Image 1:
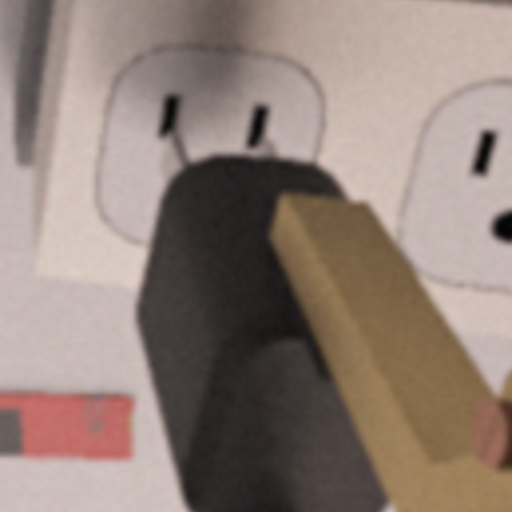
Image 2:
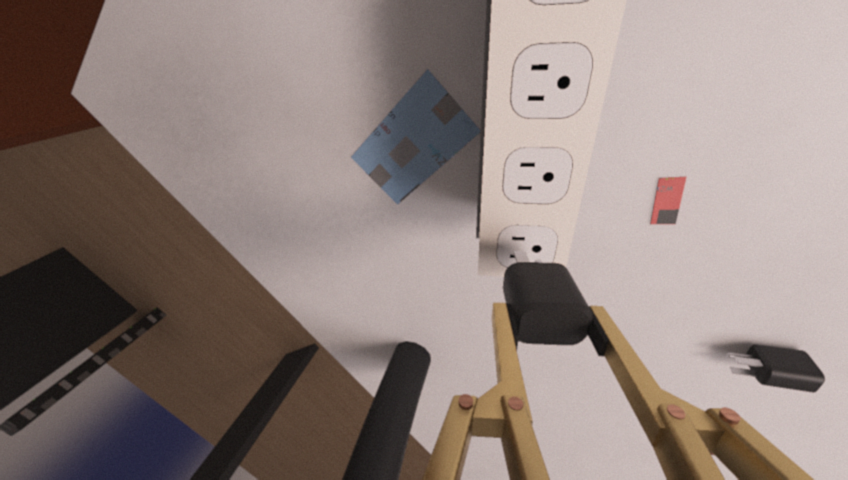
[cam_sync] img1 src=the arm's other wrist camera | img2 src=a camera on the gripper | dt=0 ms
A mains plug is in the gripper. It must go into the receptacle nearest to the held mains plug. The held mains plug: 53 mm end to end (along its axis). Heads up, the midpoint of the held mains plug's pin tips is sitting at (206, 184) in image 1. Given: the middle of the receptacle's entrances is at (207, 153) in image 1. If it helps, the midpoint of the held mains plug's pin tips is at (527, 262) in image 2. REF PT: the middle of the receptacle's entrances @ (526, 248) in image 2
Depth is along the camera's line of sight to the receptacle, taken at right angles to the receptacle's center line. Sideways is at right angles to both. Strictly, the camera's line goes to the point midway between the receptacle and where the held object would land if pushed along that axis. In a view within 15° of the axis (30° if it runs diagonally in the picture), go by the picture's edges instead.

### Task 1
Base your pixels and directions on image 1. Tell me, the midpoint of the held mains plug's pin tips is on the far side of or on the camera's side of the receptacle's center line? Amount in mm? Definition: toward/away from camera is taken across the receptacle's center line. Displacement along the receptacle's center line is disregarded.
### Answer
0.7 mm to the camera's side

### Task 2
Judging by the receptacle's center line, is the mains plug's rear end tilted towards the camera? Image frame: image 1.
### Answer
No

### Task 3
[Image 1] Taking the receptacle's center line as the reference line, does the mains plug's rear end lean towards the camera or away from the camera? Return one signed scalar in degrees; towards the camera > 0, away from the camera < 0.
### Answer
-8

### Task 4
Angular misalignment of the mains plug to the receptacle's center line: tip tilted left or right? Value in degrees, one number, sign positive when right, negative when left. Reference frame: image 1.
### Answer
-3

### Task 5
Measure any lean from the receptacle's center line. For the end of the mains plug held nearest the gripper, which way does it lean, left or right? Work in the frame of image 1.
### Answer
right
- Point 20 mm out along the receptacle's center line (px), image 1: (226, 212)
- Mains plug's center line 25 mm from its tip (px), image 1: (248, 288)
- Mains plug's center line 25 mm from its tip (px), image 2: (537, 288)
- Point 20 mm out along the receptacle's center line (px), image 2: (529, 269)
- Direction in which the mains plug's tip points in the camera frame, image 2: [0.07, -0.45, 0.89]
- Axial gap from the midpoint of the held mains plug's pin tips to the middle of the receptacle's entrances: 11.6 mm
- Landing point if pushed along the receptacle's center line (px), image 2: (525, 250)
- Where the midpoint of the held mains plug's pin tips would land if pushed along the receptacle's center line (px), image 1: (197, 152)
